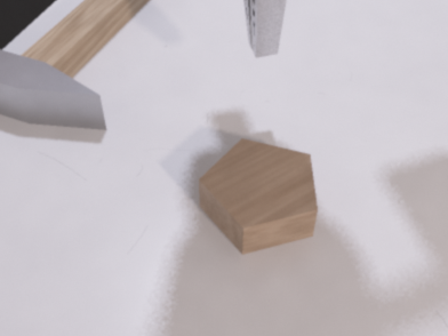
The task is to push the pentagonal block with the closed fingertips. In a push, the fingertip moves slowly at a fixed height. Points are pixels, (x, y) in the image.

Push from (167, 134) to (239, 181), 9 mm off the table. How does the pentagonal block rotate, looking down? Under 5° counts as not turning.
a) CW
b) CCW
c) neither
c
